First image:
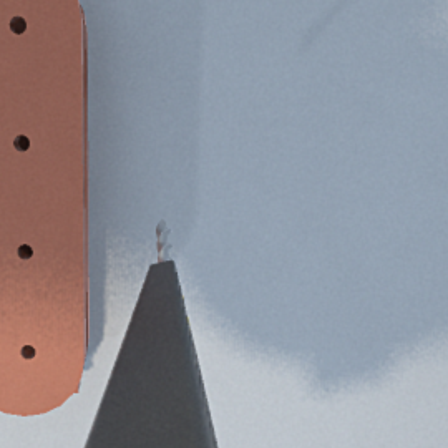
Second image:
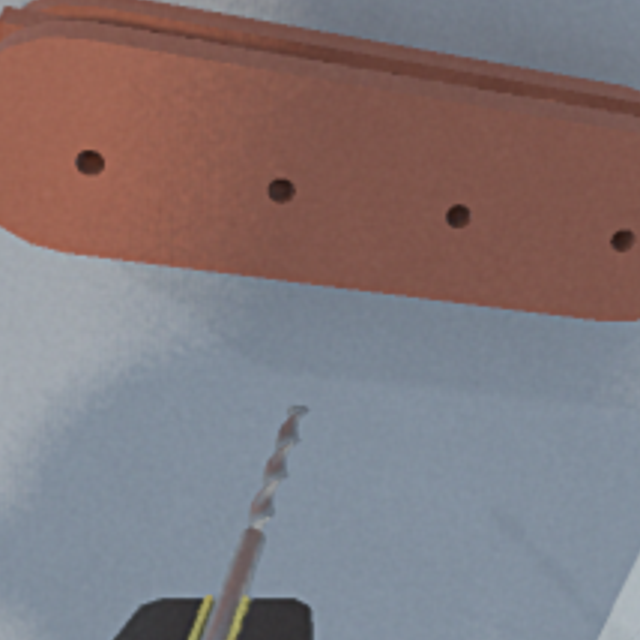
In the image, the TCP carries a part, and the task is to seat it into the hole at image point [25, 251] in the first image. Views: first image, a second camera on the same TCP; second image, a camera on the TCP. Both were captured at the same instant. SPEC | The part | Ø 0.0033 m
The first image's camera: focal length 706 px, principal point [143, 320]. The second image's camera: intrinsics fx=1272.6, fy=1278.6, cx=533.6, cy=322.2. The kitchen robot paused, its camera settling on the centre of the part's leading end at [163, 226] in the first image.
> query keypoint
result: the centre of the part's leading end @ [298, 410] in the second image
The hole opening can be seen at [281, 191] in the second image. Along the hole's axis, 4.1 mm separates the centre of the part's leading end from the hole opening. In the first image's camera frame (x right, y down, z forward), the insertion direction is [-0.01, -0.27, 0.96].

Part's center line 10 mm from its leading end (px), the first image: [164, 242]
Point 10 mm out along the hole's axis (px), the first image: [17, 260]
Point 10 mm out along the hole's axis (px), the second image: [282, 224]
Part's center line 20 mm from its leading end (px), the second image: [269, 492]
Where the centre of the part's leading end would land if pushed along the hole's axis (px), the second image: [298, 394]
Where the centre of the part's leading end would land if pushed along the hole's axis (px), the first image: [162, 223]

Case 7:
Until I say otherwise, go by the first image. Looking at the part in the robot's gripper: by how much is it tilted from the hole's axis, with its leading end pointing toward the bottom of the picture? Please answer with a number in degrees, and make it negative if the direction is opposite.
-12

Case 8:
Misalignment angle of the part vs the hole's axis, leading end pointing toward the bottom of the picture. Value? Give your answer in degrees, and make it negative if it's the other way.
-12

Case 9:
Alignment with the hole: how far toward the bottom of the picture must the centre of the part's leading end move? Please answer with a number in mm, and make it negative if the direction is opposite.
6

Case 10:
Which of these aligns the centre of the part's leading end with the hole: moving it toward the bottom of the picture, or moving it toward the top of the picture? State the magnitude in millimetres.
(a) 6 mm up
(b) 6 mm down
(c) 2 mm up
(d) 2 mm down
b
